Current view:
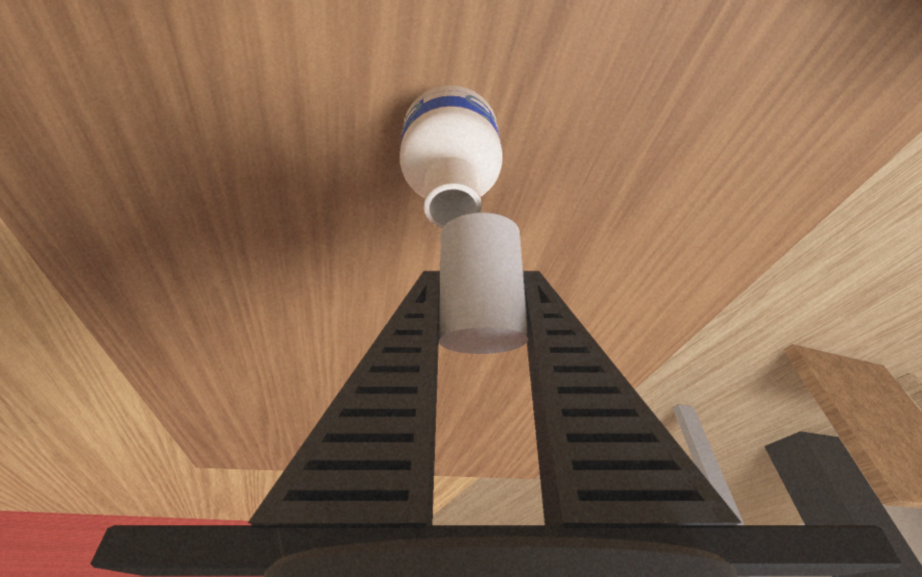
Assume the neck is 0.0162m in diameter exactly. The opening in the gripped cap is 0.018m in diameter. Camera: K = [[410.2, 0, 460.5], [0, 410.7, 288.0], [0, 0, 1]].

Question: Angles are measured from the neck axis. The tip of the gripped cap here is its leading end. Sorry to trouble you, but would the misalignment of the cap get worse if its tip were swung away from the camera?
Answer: No

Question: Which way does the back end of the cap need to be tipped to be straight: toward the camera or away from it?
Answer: The back end needs to be tipped toward the camera.

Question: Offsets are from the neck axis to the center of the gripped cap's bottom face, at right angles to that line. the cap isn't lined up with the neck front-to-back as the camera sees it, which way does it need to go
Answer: forward, toward the camera

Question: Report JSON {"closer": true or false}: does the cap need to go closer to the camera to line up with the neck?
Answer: {"closer": true}

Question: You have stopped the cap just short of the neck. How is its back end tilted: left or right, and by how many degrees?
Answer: Left, 2.3°
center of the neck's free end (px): [452, 208]
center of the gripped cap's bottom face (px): [479, 235]
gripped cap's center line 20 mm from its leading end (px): [481, 299]
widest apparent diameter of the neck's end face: 58 px
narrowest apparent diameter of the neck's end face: 46 px
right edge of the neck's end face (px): [481, 206]
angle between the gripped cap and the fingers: 15.1 degrees
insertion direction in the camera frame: [-0.03, -0.75, 0.66]
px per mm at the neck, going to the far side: 2.9
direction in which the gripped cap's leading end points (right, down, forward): [-0.01, -0.91, 0.42]
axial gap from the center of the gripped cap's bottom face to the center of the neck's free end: 3.3 mm
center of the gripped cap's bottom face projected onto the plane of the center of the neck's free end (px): [479, 227]
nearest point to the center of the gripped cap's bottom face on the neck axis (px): [453, 216]
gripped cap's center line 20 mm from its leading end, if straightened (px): [484, 287]
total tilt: 16.6 degrees
